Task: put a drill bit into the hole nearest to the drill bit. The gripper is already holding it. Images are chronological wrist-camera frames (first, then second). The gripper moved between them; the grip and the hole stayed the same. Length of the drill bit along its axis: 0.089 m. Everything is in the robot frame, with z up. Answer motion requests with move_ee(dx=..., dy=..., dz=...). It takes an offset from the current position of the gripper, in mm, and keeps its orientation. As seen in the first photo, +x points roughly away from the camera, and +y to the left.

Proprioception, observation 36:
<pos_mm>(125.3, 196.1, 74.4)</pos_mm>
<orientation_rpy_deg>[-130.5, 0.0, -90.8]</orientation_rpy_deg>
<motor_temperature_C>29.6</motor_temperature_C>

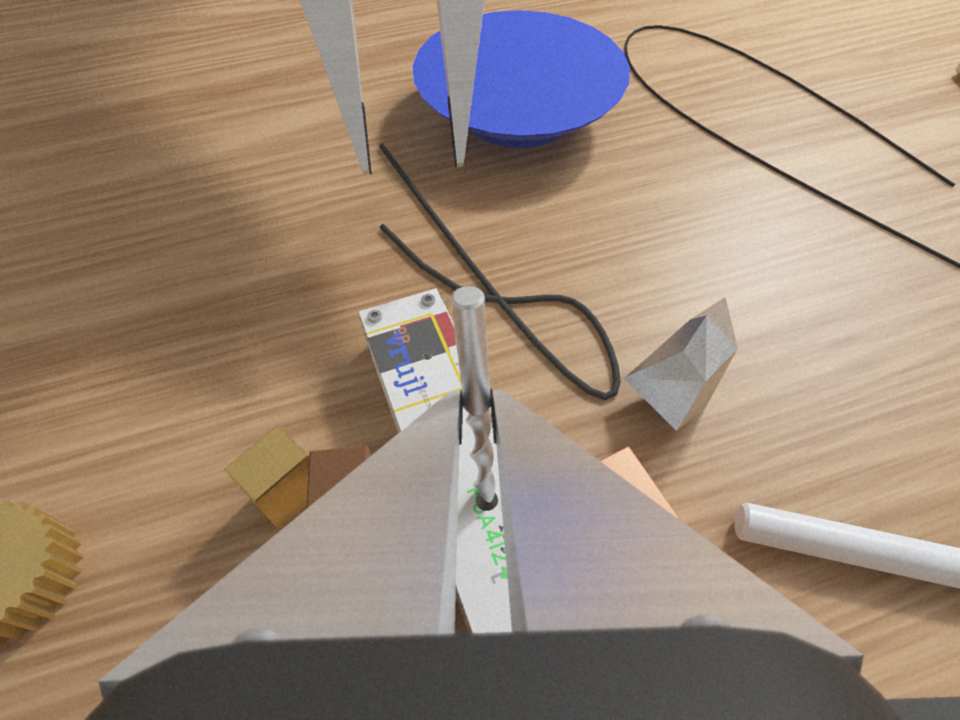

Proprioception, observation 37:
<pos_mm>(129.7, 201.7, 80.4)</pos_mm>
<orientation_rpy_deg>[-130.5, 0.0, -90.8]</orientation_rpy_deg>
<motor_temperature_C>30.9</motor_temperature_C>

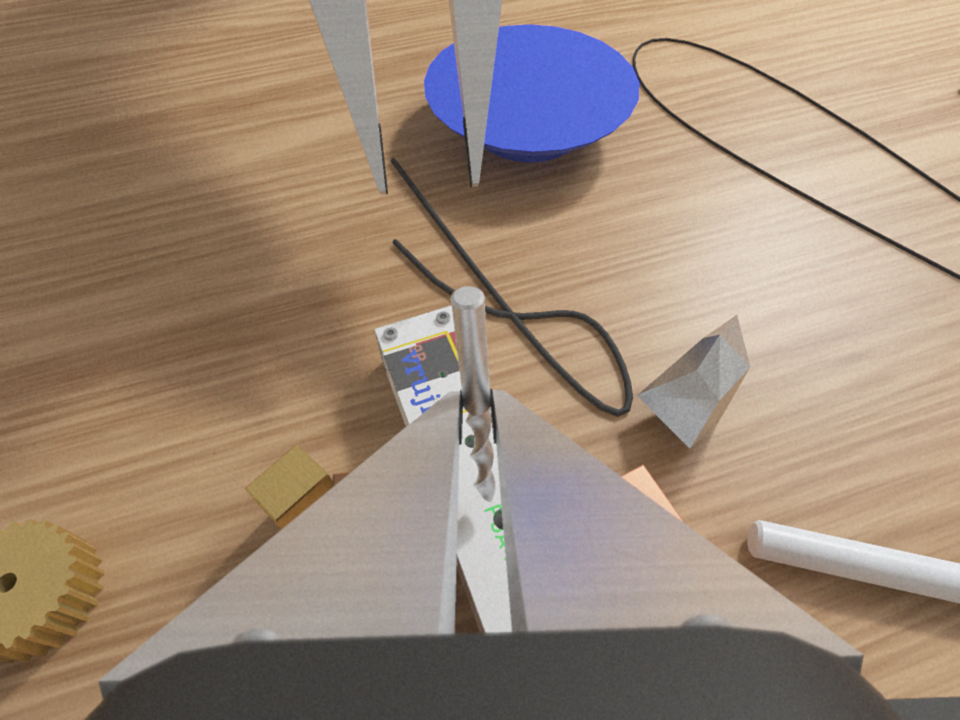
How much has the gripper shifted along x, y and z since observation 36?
(4.4, 5.6, 6.0)
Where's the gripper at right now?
(129.7, 201.7, 80.4)
